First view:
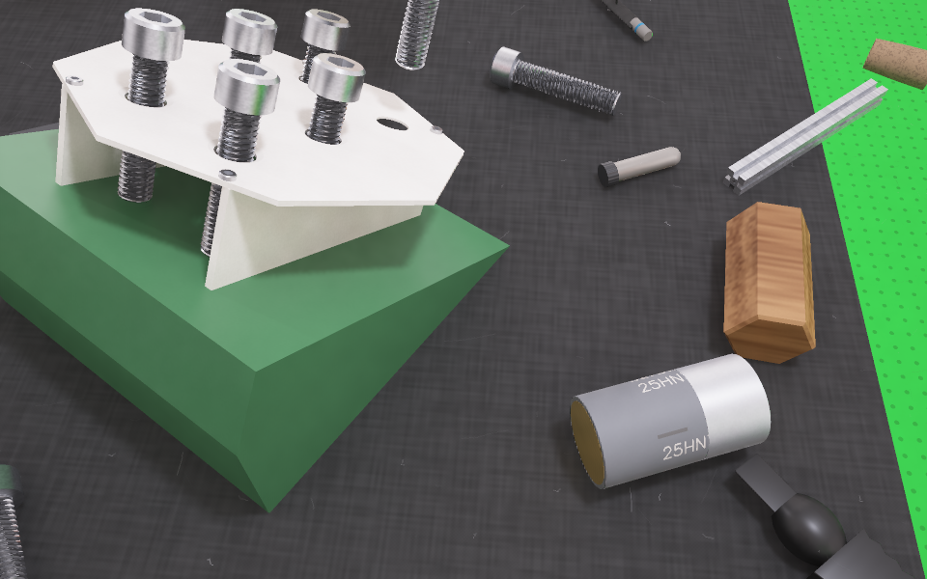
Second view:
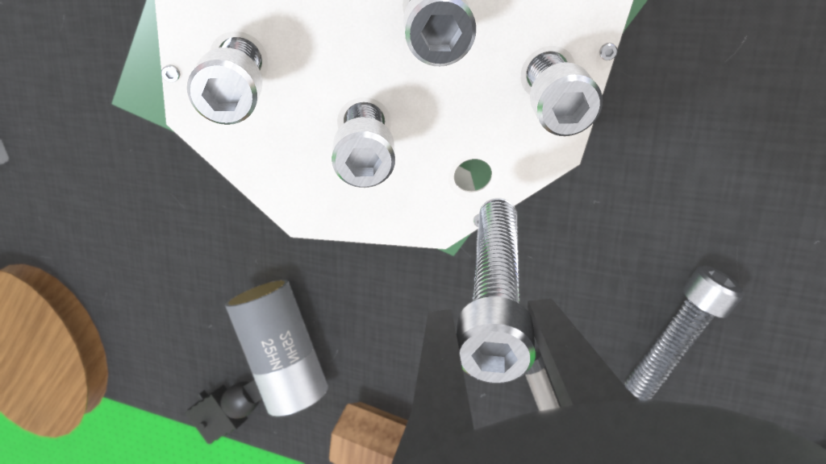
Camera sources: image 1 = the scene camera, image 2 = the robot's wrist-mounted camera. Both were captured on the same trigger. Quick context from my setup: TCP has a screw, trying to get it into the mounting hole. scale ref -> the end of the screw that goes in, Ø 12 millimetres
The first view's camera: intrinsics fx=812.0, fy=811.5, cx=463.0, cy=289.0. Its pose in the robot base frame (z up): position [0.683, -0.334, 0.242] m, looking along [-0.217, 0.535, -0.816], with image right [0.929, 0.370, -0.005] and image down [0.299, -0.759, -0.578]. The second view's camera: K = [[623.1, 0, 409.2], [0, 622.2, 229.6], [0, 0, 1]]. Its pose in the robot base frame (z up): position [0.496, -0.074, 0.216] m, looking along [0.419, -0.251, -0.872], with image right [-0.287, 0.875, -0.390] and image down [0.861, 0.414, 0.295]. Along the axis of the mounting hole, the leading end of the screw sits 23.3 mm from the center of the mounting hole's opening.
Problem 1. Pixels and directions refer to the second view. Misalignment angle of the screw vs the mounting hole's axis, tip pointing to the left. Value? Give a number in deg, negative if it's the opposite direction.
-9
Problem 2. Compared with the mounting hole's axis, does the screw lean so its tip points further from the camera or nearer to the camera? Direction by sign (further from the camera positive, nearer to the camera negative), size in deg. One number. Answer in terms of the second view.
+5
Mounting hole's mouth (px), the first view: (393, 121)
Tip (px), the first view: (409, 63)
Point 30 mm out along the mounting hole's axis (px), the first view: (412, 49)
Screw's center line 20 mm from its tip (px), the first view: (420, 15)
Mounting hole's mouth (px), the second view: (473, 177)
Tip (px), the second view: (497, 212)
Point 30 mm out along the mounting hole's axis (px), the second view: (486, 225)
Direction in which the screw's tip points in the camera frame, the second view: [0.13, -0.54, 0.83]
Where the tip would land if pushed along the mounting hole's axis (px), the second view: (486, 176)
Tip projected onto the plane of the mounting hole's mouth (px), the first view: (394, 117)
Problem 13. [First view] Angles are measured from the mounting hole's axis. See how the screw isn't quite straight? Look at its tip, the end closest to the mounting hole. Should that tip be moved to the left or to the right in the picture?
Left
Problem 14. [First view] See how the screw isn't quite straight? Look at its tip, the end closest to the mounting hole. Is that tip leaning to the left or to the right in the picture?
Right
